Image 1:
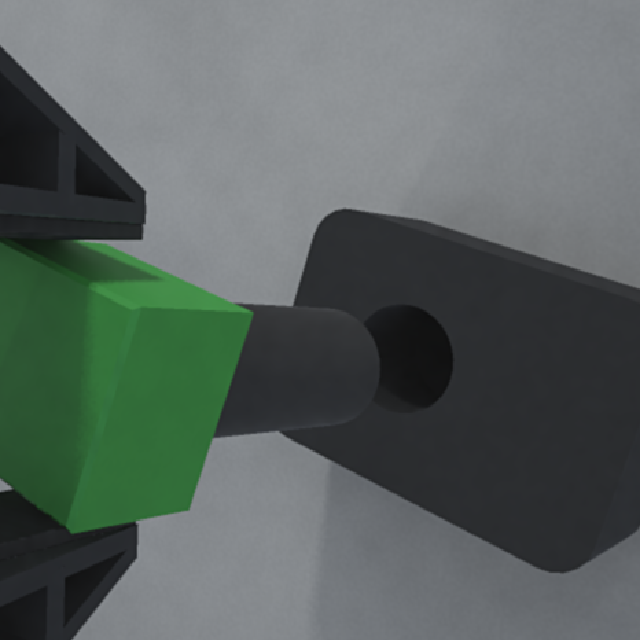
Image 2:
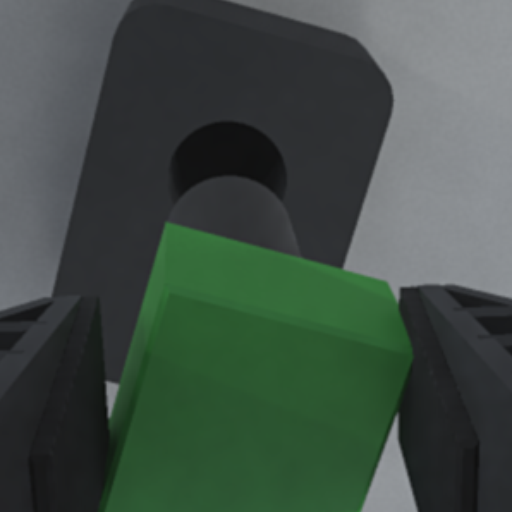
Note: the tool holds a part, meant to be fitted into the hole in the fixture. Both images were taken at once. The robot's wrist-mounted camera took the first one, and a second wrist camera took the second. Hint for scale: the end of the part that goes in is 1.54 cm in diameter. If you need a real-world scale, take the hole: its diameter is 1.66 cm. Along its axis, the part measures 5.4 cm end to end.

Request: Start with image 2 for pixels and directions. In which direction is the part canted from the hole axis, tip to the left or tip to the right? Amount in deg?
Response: Left, 2 degrees
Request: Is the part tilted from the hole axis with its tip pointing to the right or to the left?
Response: Left
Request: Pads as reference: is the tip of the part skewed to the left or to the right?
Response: Left
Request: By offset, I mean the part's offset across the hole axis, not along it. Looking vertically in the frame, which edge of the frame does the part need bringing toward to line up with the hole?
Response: The top edge
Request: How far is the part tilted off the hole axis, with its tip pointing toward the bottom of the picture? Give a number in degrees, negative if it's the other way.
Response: 0
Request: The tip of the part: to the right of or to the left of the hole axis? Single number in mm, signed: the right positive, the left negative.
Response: 0.0
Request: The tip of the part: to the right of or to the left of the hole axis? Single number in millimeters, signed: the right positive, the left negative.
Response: 0.0
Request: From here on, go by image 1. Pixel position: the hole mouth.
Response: [401, 358]
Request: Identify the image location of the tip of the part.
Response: [327, 366]
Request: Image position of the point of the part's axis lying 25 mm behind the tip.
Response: [214, 369]
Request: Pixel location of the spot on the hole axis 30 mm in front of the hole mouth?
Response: [294, 367]
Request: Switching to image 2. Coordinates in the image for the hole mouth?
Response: [227, 179]
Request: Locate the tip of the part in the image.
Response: [228, 237]
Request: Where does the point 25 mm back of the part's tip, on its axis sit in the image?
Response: [239, 310]
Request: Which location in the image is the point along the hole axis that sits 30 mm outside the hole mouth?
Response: [229, 245]
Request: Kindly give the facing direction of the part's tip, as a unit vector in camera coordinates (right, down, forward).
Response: [-0.08, -0.33, 0.94]
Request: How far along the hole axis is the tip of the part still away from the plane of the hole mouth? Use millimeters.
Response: 23.5 mm
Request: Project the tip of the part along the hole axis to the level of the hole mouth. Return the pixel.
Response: [227, 187]
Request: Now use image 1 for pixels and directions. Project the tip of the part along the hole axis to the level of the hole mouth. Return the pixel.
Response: [407, 359]
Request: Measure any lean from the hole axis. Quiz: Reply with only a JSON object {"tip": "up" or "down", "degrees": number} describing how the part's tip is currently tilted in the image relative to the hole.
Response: {"tip": "down", "degrees": 2}
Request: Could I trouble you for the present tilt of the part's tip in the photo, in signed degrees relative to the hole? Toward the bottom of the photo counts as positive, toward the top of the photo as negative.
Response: +2°
